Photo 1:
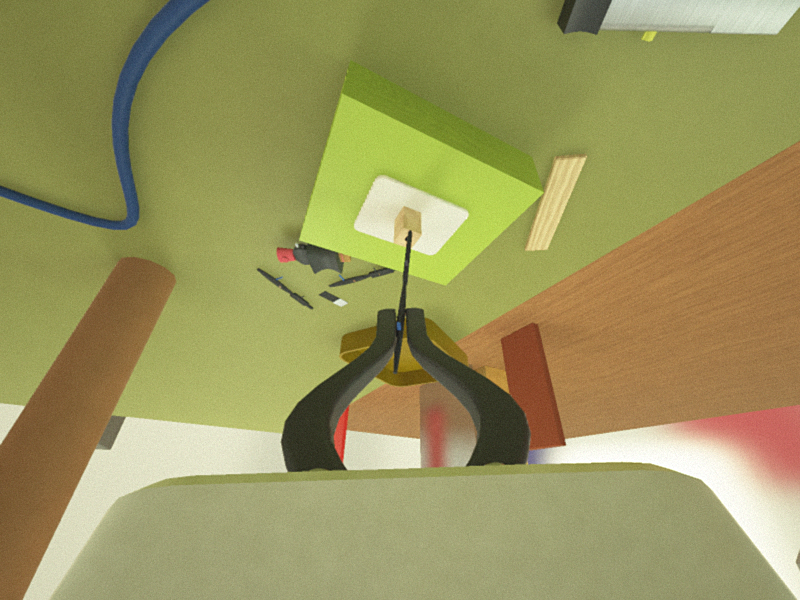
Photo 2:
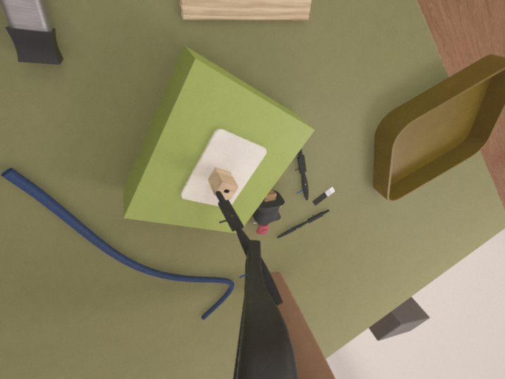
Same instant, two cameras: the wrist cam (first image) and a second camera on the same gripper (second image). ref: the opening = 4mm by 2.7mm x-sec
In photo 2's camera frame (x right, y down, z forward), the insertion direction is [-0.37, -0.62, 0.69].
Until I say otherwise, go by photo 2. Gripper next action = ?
Tilt the gripped part's tail end 4° to the left and 7° toward the viewer, pivoting on its tip. Roll it 27° clockwise, as seen from its tail end. Move the gripped part 5.1 mm to the right and 3.5 mm away from the viewer. Then push it straight in.
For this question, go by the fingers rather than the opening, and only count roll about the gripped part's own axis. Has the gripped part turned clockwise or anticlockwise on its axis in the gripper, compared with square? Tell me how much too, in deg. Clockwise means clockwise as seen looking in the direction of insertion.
Can't tell exactly from this view: probably between 5° clockwise and 33° anticlockwise. I'd look again from closer, or from another side.
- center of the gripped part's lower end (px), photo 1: [410, 231]
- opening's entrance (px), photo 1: [407, 238]
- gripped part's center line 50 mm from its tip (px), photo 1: [400, 325]
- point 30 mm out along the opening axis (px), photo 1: [406, 286]
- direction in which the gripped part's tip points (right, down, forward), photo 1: [0.10, -0.90, 0.43]
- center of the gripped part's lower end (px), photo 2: [217, 191]
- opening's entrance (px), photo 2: [226, 191]
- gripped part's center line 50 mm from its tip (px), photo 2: [257, 263]
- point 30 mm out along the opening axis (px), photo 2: [243, 227]
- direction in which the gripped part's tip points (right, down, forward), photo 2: [-0.46, -0.66, 0.60]
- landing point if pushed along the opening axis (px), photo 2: [217, 190]
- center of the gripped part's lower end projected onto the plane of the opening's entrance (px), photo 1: [410, 230]
